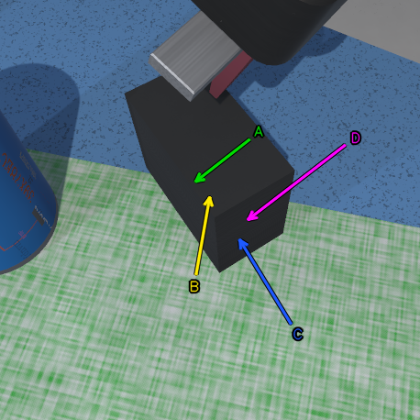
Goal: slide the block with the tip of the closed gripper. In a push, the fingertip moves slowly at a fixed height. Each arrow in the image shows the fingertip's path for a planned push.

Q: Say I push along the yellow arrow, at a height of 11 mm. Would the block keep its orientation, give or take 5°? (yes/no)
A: no
